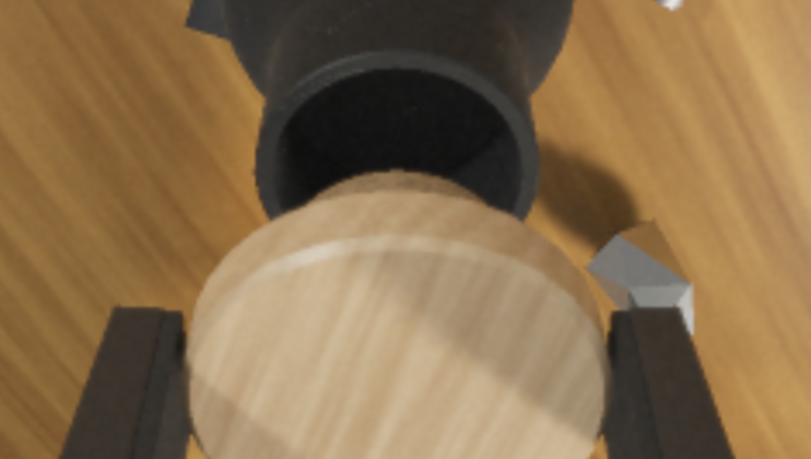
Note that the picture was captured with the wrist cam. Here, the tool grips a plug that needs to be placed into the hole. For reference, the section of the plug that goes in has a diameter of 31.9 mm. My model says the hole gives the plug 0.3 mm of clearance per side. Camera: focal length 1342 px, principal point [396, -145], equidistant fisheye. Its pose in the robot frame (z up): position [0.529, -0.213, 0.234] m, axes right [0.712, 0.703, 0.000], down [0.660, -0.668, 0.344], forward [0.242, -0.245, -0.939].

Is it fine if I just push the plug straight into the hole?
Yes. It's lined up and straight, so push it straight in.
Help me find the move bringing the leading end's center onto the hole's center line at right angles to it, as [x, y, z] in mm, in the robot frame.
[-0.1, 0.1, 0.0]
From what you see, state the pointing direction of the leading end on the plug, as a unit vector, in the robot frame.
[0.00, 0.00, -1.00]
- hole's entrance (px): [397, 176]
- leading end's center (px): [397, 266]
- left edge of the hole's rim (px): [272, 175]
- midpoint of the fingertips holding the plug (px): [396, 364]
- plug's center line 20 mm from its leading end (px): [396, 380]
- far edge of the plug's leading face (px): [397, 352]
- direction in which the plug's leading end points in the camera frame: [0.00, -0.35, 0.94]
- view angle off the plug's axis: 38°
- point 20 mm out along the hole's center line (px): [397, 270]
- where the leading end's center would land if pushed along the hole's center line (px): [397, 177]
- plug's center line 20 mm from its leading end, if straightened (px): [397, 380]
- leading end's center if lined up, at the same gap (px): [397, 265]
